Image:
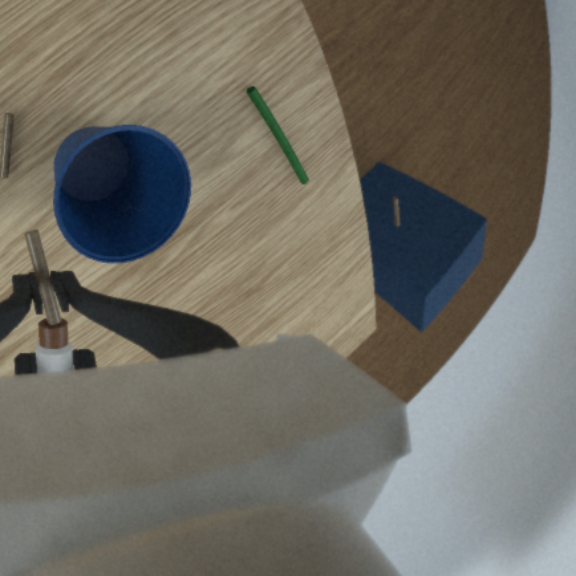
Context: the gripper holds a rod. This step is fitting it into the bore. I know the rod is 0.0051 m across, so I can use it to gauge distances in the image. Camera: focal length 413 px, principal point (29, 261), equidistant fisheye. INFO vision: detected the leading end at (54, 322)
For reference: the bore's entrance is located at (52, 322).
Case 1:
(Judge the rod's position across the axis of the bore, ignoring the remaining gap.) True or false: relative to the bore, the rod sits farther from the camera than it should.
False

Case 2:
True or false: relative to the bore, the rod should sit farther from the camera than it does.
True
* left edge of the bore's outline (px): (45, 322)
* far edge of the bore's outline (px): (52, 319)
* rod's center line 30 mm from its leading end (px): (34, 243)
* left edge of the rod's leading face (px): (48, 323)
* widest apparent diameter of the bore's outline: 16 px
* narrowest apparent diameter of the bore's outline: 6 px
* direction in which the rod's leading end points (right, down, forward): [0.25, 0.94, 0.22]
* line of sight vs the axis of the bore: 68 degrees
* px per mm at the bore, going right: 2.7
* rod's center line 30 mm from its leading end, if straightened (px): (51, 241)
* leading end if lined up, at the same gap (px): (52, 319)
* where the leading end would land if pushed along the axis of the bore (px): (55, 325)
